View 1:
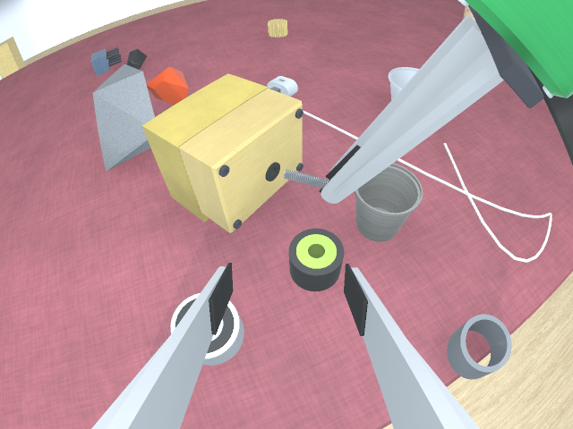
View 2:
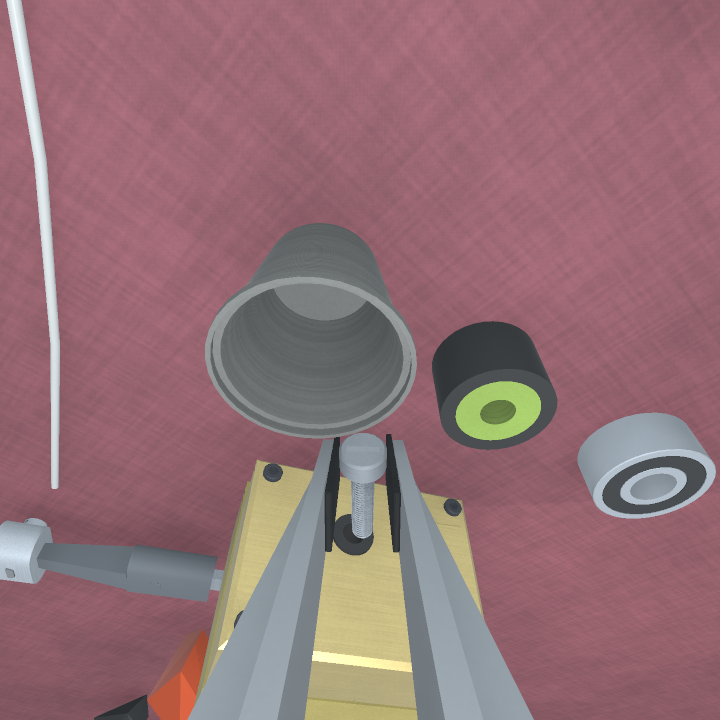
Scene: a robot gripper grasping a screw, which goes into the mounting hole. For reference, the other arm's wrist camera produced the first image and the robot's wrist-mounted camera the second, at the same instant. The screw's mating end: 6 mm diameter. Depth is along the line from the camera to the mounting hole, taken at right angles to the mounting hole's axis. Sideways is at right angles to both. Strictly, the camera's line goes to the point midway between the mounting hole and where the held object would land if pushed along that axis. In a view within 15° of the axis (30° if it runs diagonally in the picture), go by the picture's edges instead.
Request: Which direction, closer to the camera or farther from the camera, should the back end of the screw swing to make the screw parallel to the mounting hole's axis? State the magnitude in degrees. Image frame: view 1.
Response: 12° closer

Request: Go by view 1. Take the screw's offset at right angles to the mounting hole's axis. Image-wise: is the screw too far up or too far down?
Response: Too far up

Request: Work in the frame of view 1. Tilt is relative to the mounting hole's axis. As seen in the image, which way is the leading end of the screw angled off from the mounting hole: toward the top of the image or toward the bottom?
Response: bottom

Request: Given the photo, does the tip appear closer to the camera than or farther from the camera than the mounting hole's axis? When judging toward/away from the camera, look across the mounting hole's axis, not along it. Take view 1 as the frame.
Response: Closer

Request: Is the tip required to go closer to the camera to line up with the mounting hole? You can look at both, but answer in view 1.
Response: No

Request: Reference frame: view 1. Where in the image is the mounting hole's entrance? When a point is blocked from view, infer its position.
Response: (273, 172)

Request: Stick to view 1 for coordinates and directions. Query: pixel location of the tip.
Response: (285, 173)

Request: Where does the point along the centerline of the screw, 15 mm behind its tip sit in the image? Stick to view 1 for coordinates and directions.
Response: (309, 180)

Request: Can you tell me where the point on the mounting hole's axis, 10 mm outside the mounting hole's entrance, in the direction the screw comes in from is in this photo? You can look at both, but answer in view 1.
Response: (286, 179)

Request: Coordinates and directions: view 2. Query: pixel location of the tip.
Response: (362, 529)

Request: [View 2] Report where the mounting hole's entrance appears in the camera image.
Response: (353, 533)

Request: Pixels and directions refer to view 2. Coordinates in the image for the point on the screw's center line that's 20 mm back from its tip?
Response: (362, 485)

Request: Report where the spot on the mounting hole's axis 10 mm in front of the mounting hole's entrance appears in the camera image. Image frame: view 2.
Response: (364, 515)

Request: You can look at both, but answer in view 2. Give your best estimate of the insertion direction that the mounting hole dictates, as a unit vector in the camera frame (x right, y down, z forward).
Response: [-0.31, 0.73, 0.61]

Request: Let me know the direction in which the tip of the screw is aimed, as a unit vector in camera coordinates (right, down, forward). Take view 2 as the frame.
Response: [0.00, 0.78, 0.63]

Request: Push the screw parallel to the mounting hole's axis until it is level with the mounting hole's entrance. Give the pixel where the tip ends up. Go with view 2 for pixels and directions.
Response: (352, 545)

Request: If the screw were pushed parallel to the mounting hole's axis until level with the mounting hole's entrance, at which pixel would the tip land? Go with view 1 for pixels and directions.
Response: (273, 167)
